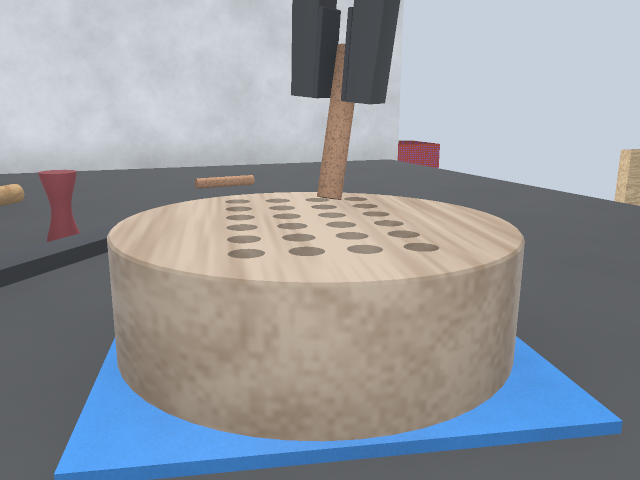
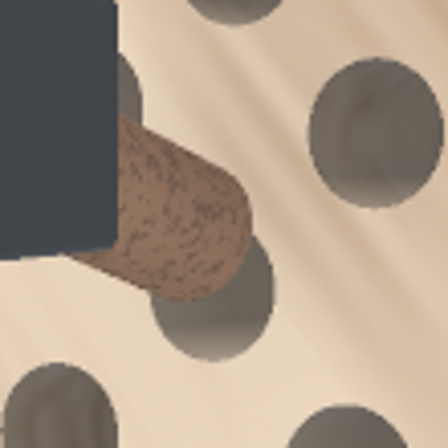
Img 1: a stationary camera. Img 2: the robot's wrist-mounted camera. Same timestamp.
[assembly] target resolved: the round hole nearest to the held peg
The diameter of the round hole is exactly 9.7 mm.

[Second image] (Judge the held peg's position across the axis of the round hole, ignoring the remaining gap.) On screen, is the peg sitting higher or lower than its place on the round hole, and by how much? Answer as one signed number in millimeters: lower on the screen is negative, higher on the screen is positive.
+3.8 mm
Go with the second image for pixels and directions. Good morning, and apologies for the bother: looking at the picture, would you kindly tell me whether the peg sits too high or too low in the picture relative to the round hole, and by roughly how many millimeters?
Too high, by 3.8 mm
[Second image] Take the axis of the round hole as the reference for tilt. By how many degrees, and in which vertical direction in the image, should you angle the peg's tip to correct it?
14° up
